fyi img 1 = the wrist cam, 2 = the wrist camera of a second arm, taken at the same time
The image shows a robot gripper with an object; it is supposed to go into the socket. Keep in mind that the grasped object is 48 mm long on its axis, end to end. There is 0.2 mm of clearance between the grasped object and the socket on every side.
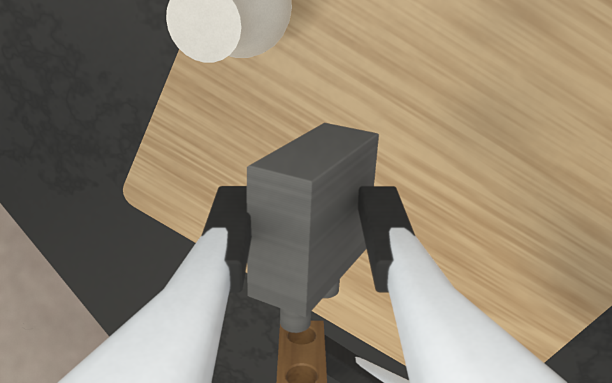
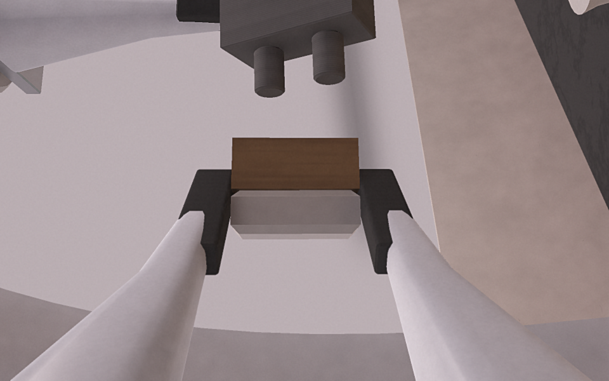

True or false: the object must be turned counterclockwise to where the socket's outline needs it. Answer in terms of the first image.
True

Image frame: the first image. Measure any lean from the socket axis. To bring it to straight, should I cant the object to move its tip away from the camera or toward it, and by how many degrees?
Tip toward the camera, 2°

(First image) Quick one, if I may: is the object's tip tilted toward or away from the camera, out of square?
Away

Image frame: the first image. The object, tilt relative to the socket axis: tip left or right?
left

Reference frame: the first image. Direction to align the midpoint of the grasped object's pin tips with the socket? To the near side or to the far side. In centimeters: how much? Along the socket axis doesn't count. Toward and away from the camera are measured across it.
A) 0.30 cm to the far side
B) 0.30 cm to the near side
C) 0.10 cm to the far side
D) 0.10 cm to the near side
D

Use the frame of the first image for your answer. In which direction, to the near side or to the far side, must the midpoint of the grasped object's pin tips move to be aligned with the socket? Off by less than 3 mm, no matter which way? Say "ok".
ok

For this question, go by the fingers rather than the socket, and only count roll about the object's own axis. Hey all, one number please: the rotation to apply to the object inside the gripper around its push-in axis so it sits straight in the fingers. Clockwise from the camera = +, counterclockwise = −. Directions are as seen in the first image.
-29°

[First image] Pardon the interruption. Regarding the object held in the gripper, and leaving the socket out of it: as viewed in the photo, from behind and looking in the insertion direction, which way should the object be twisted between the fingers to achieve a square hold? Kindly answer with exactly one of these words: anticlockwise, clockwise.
anticlockwise

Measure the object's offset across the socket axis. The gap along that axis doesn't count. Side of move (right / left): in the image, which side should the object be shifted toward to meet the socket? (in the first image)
Left

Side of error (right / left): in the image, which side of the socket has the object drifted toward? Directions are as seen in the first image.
Right
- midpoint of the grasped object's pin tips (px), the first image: (310, 307)
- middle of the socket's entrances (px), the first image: (301, 353)
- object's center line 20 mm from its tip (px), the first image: (313, 245)
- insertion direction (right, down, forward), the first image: [0.00, 0.92, 0.40]
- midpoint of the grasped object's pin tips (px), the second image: (298, 86)
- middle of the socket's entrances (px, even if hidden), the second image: (295, 145)
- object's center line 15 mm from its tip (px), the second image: (297, 33)
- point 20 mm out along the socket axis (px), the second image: (294, 75)
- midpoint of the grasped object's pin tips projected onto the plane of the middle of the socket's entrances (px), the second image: (299, 142)
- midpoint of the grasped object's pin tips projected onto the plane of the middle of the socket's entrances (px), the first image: (310, 351)

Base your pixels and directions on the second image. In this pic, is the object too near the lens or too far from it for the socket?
Too near

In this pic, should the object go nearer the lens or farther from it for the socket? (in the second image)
Farther
